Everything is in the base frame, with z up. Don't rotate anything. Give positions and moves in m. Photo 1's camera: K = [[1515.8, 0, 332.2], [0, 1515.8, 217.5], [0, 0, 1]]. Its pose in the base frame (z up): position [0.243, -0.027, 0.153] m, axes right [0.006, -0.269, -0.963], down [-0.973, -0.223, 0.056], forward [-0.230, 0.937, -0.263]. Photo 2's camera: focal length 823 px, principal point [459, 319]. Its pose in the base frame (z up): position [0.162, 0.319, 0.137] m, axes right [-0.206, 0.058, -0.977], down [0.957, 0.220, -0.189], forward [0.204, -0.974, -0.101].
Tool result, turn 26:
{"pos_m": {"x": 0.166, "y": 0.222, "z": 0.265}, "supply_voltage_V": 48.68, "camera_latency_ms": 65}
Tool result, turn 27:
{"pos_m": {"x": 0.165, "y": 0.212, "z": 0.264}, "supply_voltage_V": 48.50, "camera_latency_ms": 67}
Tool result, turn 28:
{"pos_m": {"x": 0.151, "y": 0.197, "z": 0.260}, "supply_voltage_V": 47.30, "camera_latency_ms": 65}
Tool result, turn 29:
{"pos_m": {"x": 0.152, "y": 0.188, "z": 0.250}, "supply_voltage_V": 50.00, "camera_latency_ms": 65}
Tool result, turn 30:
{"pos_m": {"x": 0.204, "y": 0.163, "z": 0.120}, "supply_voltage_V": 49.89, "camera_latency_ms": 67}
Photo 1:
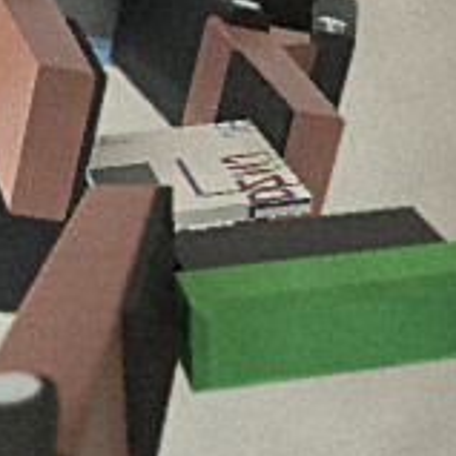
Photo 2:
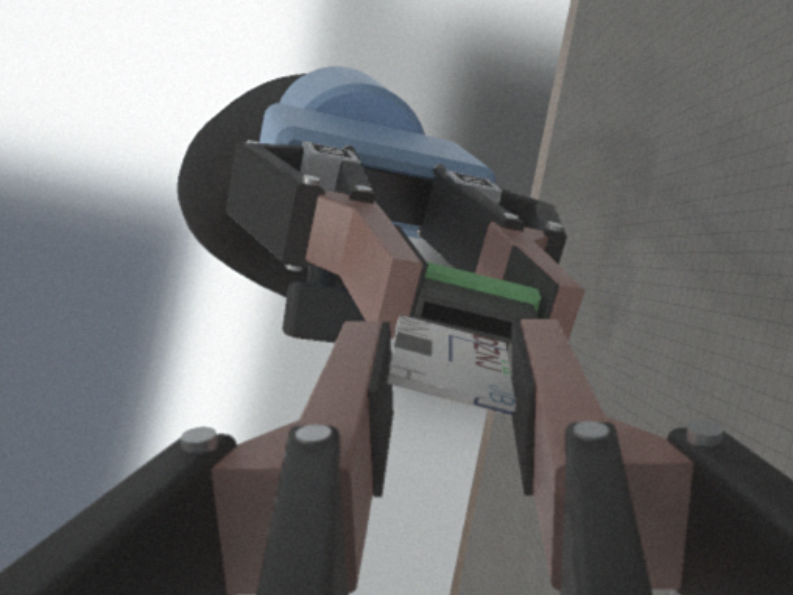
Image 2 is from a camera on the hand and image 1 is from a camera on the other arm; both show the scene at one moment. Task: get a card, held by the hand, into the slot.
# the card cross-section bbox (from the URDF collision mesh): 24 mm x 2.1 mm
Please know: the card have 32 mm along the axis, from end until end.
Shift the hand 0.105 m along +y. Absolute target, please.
{"x": 0.204, "y": 0.268, "z": 0.120}
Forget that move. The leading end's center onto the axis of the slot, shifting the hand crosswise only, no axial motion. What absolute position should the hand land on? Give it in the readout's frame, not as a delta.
{"x": 0.205, "y": 0.163, "z": 0.114}
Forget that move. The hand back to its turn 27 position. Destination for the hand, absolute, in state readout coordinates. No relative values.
{"x": 0.165, "y": 0.212, "z": 0.264}
